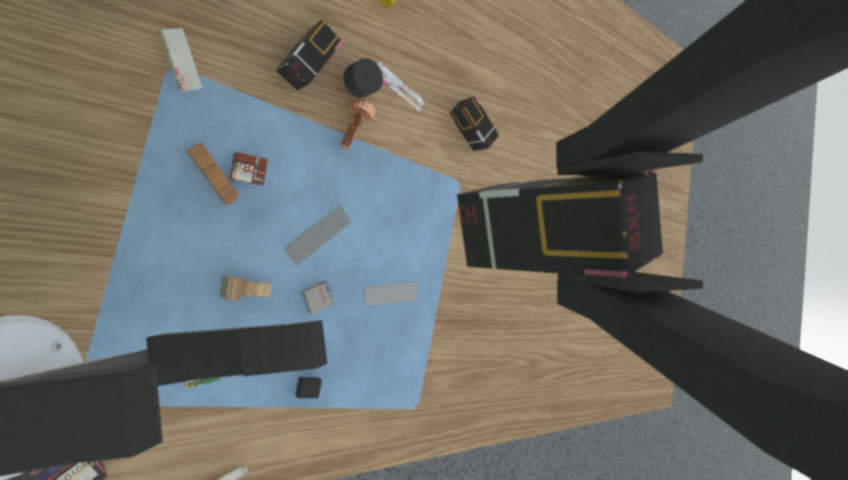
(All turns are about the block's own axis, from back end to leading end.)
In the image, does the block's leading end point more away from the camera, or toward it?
Away

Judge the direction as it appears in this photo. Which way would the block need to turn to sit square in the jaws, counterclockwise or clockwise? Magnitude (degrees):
11° clockwise

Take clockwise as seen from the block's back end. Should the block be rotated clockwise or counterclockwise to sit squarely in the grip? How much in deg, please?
11° clockwise

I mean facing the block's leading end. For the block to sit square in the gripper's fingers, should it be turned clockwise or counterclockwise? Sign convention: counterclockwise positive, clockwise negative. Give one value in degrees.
11
